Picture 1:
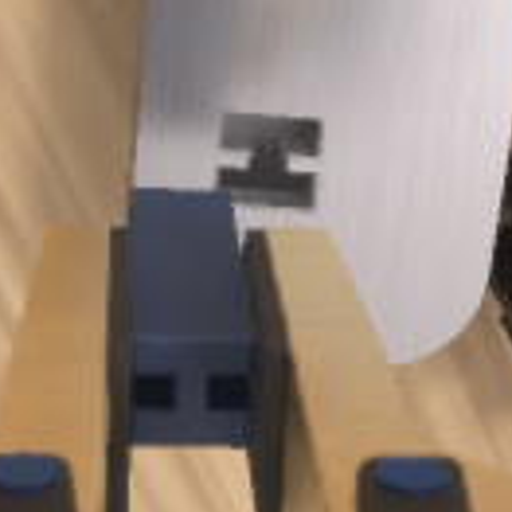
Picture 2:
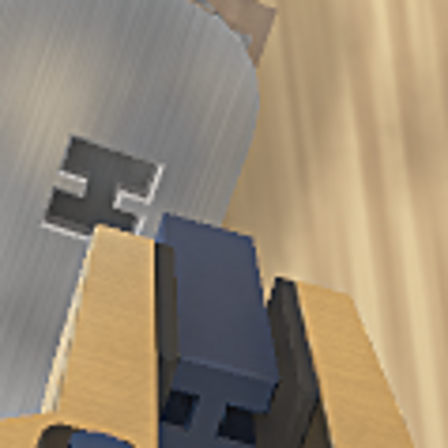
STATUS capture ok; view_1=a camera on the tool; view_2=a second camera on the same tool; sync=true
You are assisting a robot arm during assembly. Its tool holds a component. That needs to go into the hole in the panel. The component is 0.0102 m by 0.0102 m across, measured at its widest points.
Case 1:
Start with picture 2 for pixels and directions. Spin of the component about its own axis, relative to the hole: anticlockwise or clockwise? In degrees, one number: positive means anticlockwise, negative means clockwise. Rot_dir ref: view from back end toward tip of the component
3
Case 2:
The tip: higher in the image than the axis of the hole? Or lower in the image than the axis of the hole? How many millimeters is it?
3 mm lower
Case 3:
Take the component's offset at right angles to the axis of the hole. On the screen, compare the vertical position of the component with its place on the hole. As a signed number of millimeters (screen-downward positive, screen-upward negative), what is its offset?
+3 mm
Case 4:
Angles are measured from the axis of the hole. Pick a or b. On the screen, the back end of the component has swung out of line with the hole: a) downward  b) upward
a
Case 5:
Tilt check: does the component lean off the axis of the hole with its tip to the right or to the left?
right
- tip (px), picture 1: (178, 234)
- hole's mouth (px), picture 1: (268, 163)
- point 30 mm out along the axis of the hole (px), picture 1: (280, 283)
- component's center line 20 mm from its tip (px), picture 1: (185, 310)
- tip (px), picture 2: (194, 266)
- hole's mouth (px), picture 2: (101, 194)
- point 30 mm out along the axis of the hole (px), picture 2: (111, 266)
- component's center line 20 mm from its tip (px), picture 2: (200, 338)
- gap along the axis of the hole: 20 mm
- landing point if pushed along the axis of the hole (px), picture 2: (179, 218)
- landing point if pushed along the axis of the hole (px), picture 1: (180, 158)
